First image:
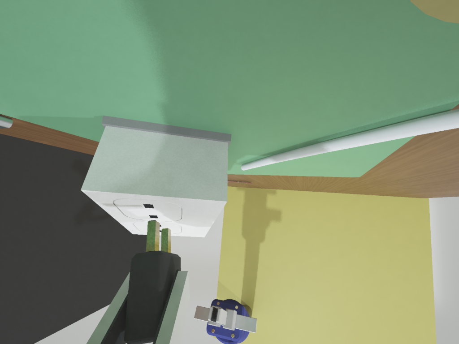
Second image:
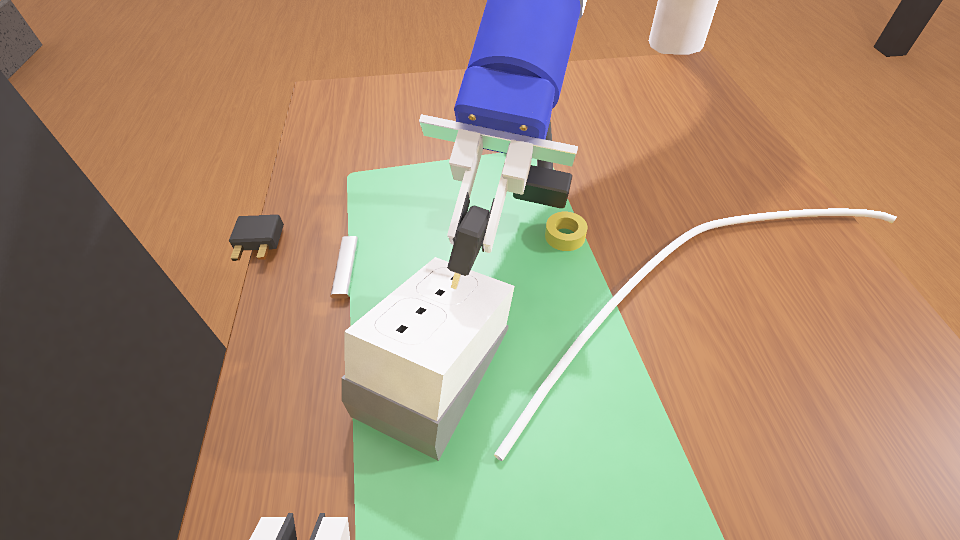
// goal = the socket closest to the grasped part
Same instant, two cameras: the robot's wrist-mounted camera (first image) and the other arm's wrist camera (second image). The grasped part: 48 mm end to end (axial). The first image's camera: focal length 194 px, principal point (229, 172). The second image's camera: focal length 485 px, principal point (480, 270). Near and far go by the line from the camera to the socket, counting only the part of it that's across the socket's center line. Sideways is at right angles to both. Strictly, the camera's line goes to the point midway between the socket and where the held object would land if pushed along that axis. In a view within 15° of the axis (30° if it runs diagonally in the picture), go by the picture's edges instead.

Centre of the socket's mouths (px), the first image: (151, 211)
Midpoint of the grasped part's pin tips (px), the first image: (160, 225)
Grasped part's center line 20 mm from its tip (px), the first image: (159, 264)
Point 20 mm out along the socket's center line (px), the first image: (144, 248)
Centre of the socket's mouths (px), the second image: (447, 285)
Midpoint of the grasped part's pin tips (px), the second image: (458, 278)
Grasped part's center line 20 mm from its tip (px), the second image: (465, 254)
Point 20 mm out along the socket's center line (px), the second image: (450, 260)
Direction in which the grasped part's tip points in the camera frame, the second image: [-0.25, 0.79, 0.55]
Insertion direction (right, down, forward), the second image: [-0.14, 0.85, 0.51]
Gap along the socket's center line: 8 mm
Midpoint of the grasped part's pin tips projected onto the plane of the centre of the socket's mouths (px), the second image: (457, 287)
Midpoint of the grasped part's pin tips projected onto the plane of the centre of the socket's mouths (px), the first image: (163, 211)
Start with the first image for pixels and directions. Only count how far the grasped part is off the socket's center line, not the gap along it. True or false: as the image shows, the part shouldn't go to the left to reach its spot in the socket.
False
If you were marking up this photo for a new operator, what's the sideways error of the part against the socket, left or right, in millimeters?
Right, 6 mm
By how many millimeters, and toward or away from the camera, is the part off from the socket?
2 mm toward the camera.
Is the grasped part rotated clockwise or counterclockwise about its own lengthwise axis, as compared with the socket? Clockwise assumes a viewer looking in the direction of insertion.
Counterclockwise
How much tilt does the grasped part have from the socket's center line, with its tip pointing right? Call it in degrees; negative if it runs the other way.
-8
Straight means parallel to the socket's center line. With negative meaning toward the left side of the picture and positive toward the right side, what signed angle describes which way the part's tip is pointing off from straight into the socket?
-8°
